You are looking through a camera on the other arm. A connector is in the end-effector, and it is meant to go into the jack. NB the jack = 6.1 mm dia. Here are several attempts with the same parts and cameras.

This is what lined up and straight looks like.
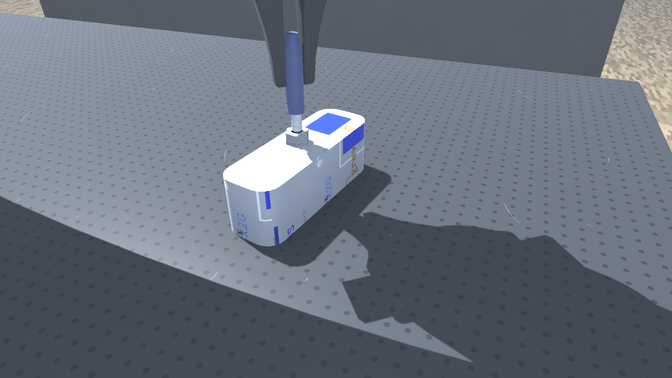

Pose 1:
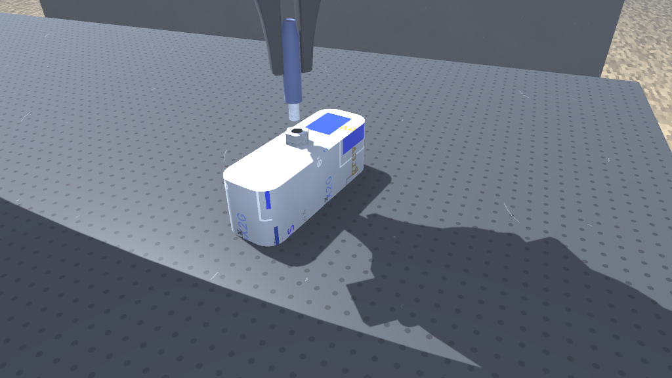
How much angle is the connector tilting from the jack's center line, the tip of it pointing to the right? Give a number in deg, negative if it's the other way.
0

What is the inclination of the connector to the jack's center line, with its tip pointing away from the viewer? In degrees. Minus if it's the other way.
0

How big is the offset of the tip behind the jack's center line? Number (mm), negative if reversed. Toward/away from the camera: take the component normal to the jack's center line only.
1.1
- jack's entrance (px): [297, 130]
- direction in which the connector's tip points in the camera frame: [0.01, 0.84, 0.54]
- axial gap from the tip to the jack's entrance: 5.7 mm

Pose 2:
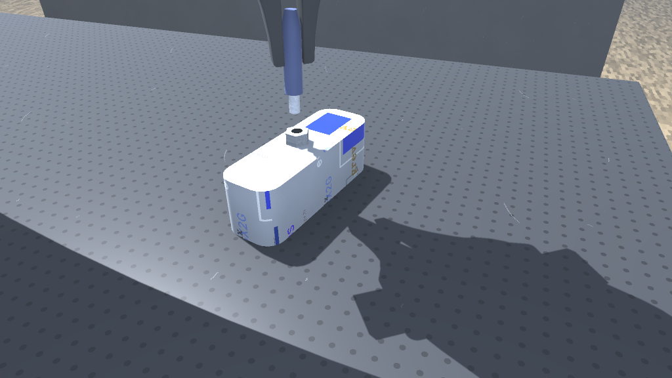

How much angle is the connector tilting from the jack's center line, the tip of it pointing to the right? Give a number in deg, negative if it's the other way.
-1

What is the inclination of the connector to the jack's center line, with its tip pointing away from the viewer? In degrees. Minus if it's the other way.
-2

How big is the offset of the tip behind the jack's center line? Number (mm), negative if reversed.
-1.5
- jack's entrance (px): [297, 130]
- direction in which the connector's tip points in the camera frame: [0.00, 0.86, 0.51]
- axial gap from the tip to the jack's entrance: 10.8 mm

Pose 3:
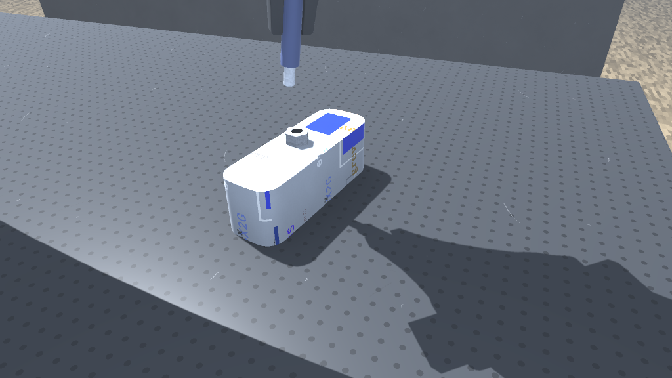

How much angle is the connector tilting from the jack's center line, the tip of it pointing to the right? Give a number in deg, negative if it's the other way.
-6

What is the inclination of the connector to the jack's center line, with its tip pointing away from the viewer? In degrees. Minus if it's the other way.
3

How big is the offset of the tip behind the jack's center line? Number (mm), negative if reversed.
-1.6
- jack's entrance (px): [297, 130]
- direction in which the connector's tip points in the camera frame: [-0.10, 0.81, 0.58]
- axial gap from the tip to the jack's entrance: 25.8 mm

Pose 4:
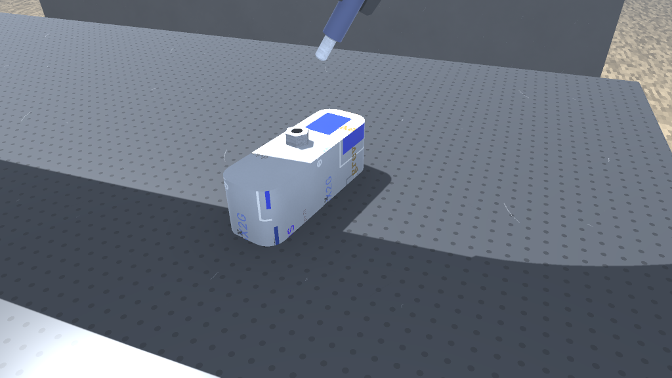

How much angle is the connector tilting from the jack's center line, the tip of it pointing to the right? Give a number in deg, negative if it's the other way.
-30

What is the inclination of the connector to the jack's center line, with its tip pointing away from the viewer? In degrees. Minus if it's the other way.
0

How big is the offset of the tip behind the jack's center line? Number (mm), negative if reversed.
-19.7
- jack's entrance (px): [297, 130]
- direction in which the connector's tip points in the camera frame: [-0.49, 0.75, 0.44]
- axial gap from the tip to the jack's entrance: 44.7 mm

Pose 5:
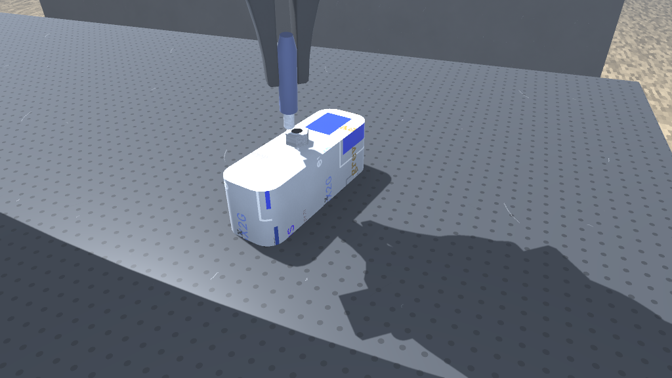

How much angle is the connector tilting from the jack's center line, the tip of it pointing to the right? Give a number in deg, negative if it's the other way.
-2

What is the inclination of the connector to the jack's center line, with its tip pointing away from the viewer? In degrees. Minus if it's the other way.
10

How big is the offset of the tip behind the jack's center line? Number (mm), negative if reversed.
-1.5
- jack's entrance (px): [297, 130]
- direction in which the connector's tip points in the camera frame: [-0.04, 0.74, 0.68]
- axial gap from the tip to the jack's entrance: 2.9 mm

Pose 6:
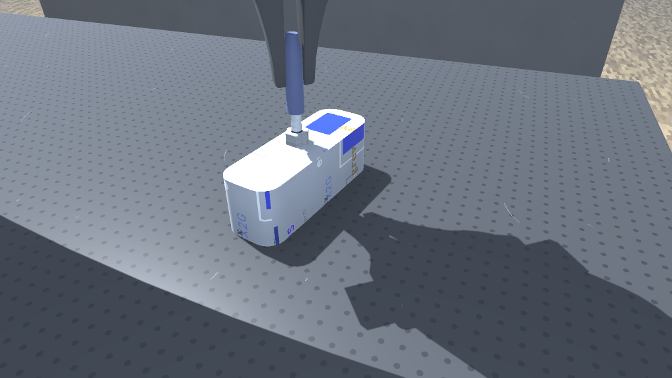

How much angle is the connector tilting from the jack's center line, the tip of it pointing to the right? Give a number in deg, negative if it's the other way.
0

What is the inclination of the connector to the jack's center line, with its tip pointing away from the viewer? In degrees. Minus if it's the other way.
0

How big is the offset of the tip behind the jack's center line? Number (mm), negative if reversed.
-0.2
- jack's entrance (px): [297, 130]
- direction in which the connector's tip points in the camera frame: [0.00, 0.84, 0.54]
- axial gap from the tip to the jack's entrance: 0.2 mm

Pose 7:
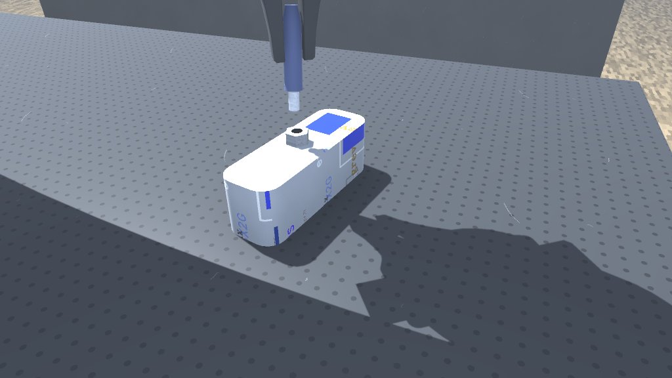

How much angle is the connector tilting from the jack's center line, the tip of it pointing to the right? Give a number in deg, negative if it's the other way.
-2

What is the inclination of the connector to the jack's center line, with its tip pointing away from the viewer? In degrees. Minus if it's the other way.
-9

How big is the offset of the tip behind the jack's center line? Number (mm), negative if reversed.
-1.6
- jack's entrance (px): [297, 130]
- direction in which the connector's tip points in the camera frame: [-0.01, 0.91, 0.40]
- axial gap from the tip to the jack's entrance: 12.1 mm
